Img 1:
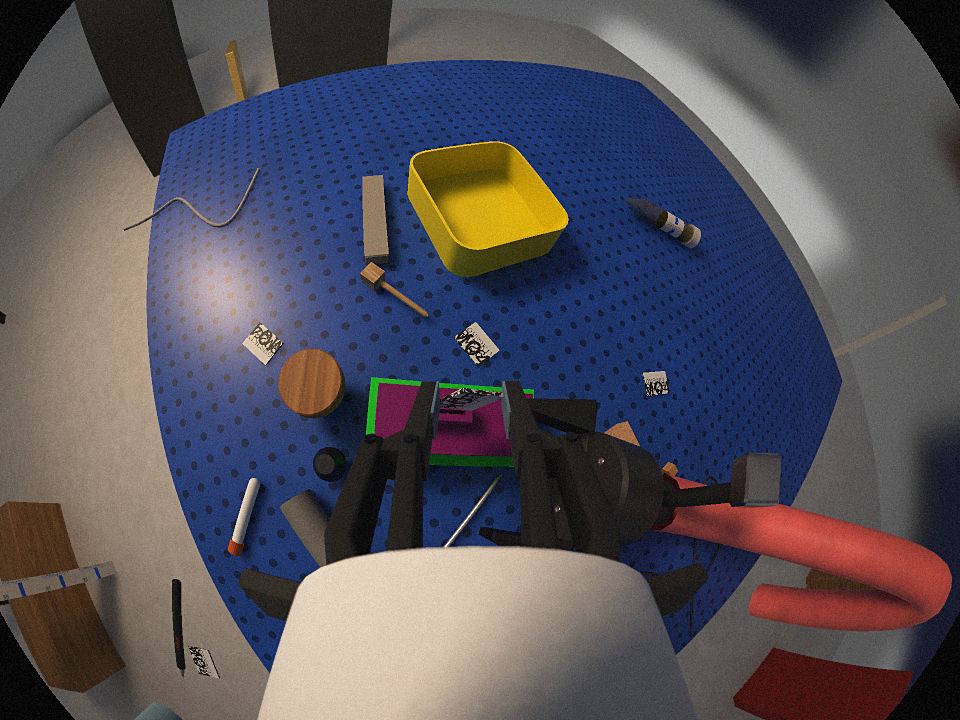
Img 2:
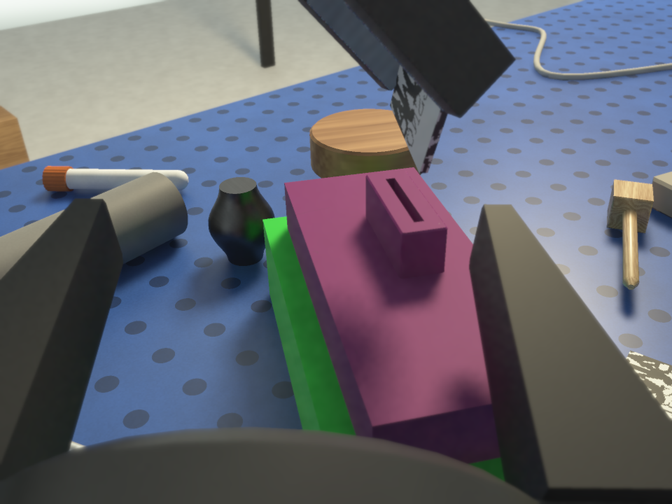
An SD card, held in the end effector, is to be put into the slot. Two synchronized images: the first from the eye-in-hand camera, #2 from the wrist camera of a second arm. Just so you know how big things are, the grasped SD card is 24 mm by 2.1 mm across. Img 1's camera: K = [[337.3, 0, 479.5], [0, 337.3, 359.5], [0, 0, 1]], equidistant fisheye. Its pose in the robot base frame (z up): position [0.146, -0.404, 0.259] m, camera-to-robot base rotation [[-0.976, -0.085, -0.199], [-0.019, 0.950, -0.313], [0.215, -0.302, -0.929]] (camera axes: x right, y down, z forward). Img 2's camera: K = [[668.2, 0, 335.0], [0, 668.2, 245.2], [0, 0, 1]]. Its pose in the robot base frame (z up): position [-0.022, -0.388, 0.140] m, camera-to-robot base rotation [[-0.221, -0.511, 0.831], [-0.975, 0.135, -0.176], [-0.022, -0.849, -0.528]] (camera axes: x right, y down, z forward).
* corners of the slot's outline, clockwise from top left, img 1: [425, 407], [465, 410], [465, 414], [425, 412]
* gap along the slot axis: 17.4 mm
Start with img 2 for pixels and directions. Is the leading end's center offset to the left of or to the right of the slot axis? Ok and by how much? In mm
0.5 mm right
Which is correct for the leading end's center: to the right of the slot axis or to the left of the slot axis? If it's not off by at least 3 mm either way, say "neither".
neither
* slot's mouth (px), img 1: [445, 411]
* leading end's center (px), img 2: [407, 138]
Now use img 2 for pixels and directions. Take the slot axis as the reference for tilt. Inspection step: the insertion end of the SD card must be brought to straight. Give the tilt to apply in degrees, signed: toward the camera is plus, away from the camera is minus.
18°
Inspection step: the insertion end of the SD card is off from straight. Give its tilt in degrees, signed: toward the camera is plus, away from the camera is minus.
-18°
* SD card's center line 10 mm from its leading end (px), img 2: [417, 105]
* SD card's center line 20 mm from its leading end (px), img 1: [471, 398]
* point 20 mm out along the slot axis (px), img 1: [450, 405]
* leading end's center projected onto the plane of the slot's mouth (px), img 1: [448, 411]
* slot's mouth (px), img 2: [403, 198]
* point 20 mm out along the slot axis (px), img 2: [406, 125]
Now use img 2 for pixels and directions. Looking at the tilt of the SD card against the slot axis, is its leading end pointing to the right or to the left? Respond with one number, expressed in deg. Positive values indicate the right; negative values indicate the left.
-11
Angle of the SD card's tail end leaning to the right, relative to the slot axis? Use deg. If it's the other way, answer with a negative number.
11
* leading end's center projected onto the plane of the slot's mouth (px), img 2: [405, 202]
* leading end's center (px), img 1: [452, 406]
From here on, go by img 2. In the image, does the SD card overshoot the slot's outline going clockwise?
No.
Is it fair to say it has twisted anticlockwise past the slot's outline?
Yes
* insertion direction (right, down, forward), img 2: [0.02, 0.85, 0.53]
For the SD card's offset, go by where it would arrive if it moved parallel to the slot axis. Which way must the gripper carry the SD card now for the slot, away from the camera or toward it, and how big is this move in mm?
Away from the camera, 1.7 mm.
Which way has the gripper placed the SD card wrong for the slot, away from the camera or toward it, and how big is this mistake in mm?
Toward the camera, 1.7 mm.
